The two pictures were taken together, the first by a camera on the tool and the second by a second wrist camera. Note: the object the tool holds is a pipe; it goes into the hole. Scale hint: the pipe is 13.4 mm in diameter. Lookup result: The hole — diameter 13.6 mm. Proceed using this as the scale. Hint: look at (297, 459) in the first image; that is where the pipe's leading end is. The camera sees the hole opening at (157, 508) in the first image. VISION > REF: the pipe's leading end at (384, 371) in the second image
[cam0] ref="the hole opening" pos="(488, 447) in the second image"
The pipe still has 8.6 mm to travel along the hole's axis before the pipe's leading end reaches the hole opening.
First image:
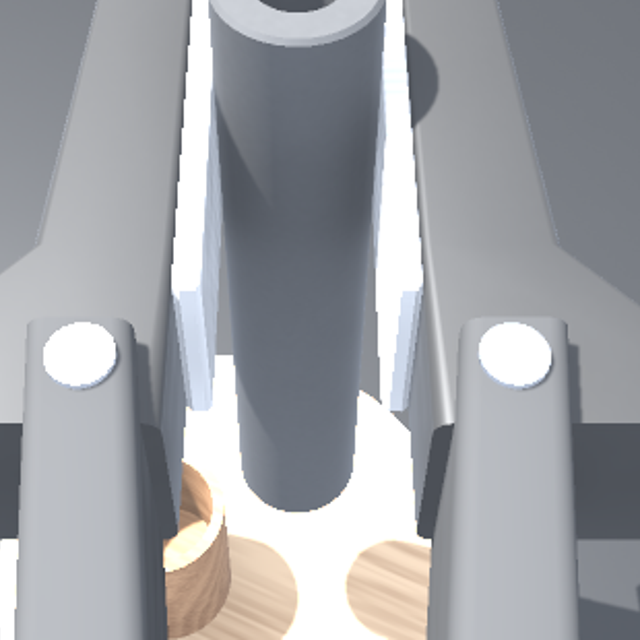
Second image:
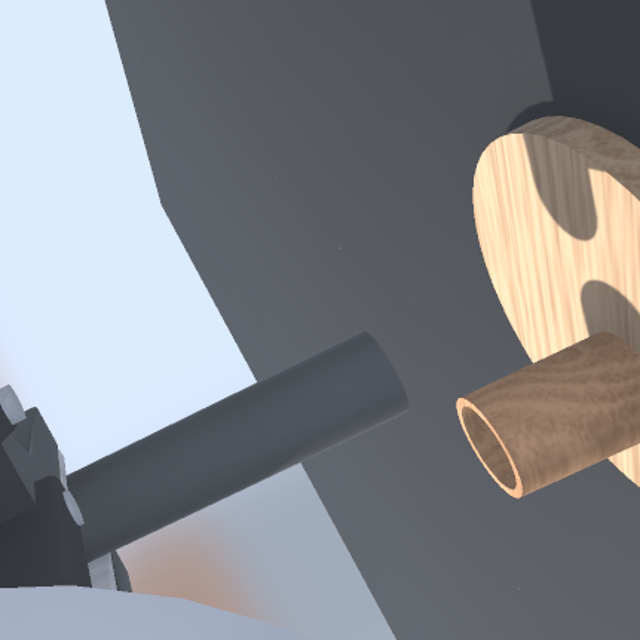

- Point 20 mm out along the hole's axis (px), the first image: (142, 428)
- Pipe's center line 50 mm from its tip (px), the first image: (297, 197)
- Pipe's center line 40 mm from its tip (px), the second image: (139, 489)
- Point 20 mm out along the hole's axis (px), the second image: (362, 506)
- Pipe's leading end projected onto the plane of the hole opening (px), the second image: (439, 344)
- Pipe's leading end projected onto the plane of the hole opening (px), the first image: (297, 492)
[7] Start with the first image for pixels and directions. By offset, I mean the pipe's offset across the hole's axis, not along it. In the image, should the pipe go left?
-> Yes
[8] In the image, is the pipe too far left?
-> No
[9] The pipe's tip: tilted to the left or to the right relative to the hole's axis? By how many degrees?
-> 0.0°
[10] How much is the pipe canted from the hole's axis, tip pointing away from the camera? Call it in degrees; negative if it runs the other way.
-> 0.0
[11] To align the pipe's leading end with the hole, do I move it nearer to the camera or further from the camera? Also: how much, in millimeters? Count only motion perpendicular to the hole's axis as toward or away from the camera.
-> 0.0 mm
